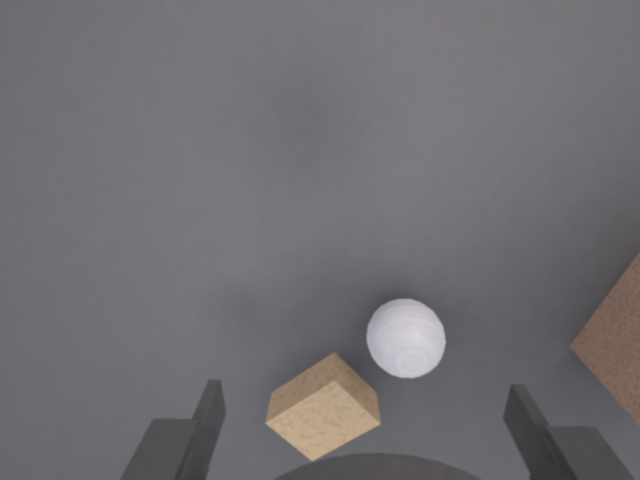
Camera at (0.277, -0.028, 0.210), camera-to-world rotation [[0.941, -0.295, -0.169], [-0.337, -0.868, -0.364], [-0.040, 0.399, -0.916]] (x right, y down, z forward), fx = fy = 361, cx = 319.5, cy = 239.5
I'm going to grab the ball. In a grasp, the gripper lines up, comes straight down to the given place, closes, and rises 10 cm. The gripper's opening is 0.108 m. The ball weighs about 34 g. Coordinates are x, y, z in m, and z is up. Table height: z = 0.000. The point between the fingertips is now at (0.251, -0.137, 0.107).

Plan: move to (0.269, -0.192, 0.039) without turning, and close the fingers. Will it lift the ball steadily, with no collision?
No

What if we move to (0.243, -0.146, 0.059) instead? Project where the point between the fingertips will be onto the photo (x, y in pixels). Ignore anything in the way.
(347, 339)

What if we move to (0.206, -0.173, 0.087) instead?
(294, 439)
